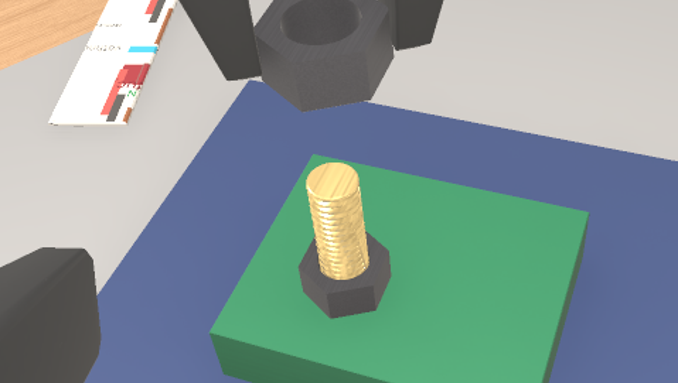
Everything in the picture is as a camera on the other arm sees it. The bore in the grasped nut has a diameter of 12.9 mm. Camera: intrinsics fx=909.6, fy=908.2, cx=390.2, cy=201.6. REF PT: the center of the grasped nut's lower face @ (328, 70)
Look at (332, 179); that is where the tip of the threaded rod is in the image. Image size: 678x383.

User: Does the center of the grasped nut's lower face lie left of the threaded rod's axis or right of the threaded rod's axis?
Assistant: right

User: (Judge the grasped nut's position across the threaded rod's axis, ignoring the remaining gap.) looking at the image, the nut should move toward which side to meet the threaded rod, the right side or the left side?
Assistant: the left side

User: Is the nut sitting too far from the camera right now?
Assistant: No

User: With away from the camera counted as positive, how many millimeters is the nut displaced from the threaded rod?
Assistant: -21 mm

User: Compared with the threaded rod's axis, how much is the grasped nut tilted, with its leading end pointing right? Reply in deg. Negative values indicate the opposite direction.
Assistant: 1.0
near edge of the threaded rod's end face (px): (334, 198)
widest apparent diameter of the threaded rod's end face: 52 px
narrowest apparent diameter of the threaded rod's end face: 37 px
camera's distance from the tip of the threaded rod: 20.0 cm
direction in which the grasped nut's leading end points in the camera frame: [0.07, 0.67, 0.74]
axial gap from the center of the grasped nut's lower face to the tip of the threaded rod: 0.047 m
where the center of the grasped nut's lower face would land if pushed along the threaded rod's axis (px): (352, 251)
